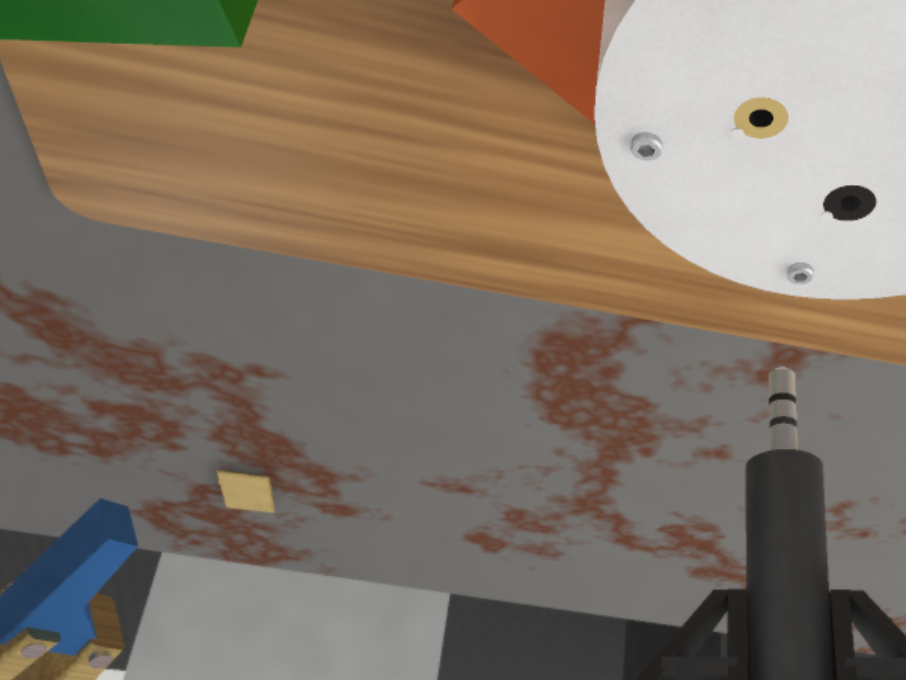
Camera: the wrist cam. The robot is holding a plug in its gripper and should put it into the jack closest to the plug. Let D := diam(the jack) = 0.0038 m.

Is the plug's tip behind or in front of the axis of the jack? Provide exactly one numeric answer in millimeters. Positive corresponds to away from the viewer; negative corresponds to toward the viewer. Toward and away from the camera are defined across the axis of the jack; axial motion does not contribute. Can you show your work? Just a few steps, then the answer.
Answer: Tip at [781, 372], jack at [761, 118]
Gap along the axis ≈ 44.2 mm
Pushed straight in, it lands at [775, 129]
Its miss has a component of 11.3 px away from the viewer
Scale that way ≈ 4.84 px/mm
Offset = 11.3 / 4.84 = 2.3 mm
Answer: 2.3

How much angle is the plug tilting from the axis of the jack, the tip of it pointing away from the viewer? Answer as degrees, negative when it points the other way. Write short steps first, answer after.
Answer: If it were straight, the plug would be seen about 58° from end-on
It's seen about 58° from end-on
Its rear end leans 58 - 58 = 0°
Answer: 0

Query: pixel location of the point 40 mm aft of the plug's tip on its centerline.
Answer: [789, 674]

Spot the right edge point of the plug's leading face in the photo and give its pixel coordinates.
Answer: [790, 371]

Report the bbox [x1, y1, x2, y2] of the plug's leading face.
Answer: [772, 367, 790, 377]

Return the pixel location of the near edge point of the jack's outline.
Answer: [760, 108]

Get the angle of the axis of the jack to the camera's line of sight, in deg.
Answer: 44°

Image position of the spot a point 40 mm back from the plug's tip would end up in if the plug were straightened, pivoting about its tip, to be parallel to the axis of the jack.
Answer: [789, 674]

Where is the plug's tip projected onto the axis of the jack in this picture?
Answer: [765, 362]
